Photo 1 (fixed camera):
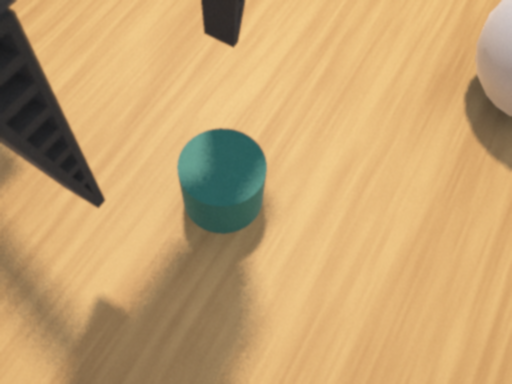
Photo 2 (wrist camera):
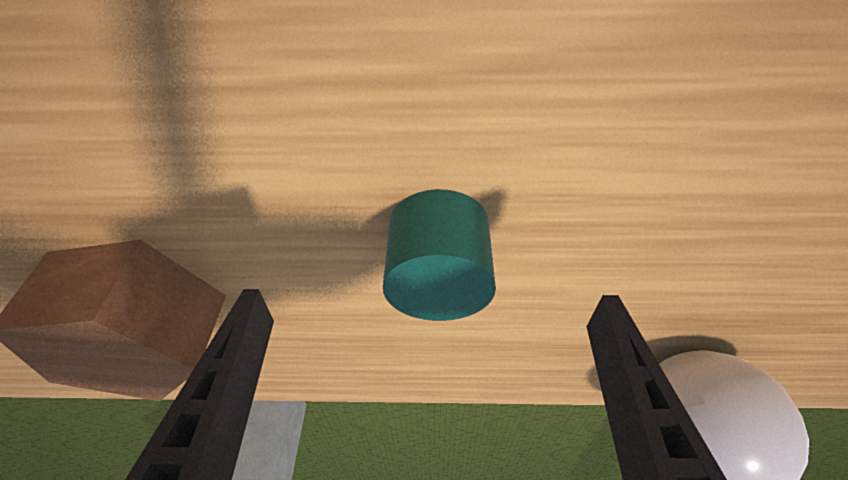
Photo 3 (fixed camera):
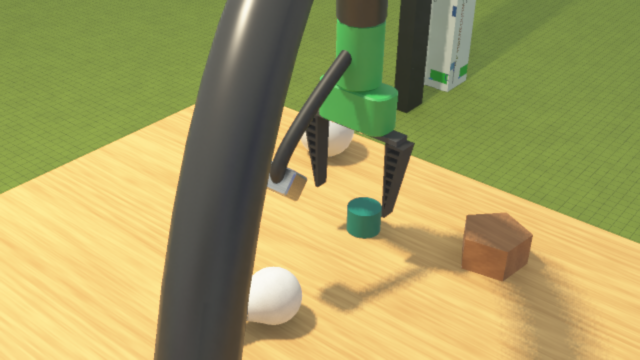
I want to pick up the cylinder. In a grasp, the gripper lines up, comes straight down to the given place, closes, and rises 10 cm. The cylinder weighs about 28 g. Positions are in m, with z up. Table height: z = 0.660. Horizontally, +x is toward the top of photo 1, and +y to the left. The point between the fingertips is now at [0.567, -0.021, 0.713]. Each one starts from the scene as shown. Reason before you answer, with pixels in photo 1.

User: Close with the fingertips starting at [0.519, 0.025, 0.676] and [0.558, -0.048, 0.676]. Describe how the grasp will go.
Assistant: Open fingertips: [44, 258] and [229, 177]
Their height above the table: 0.016 m
Way in: a finger hits the cylinder at [245, 173].
Answer: A finger hits the cylinder on the way in.

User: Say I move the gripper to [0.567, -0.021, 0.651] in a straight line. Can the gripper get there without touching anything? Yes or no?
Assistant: Path of the gripper's tip: [159, 108] to [175, 184]
Height above the table: 0.053 m to -0.009 m
After 0.053 m, a finger hits the table at [235, 118].
Answer: No

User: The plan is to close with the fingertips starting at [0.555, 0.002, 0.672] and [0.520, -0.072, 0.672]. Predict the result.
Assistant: Open fingertips: [116, 184] and [286, 264]
Their height above the table: 0.012 m
Way in: clear.
The fingers overlap it by 0.018 m from their tips.
They meet a corner or a slope.
That's too steep for friction to hold.
Answer: It slips out as the fingers close.

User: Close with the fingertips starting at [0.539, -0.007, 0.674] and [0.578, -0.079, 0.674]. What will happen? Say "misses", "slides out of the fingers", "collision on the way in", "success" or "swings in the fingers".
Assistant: Open fingertips: [131, 216] and [298, 144]
Their height above the table: 0.014 m
Way in: clear.
The fingers overlap it by 0.016 m from their tips.
Width at the pads: 0.036 m
Once gripped, the pads press on it head-on.
Weight: about 28 g
Center of mass: [222, 182], 0.003 m horizontally from the middle of where it's gripped
The pads can hold that.
Answer: success

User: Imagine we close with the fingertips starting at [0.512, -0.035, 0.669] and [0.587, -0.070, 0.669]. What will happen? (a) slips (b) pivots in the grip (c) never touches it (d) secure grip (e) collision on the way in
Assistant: Open fingertips: [196, 283] and [276, 133]
Their height above the table: 0.009 m
Way in: clear.
The fingers overlap it by 0.021 m from their tips.
Width at the pads: 0.036 m
Once gripped, the pads press on it about 5° from head-on.
Weight: about 28 g
Center of mass: [222, 182], 0.010 m horizontally from the middle of where it's gripped
The pads can hold that.
Answer: d
